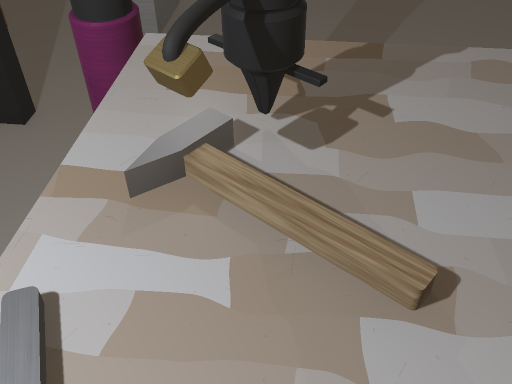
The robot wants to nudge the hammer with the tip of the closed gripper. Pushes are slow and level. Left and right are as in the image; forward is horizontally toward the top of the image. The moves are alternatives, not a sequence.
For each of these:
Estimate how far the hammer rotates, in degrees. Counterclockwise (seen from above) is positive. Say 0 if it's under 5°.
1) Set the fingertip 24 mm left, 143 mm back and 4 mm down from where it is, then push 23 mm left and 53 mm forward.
11
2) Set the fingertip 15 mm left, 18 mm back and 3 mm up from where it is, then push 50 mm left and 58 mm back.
0
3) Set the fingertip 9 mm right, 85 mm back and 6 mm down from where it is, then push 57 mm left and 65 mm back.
-46
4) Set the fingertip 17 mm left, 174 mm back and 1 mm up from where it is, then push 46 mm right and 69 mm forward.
27
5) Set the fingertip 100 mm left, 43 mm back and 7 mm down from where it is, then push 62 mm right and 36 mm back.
0
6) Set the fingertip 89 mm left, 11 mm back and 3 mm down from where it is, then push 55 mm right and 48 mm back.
-41
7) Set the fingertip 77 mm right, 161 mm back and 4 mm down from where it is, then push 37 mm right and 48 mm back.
0
